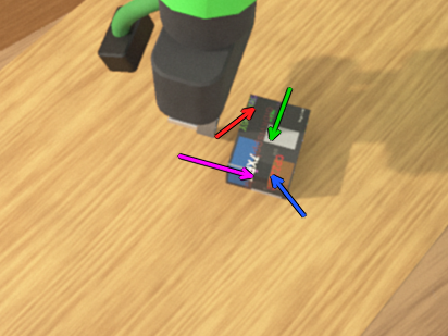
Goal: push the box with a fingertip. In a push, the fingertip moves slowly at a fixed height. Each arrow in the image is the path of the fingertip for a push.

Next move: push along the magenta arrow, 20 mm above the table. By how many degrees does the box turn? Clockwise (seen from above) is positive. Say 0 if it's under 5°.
-28
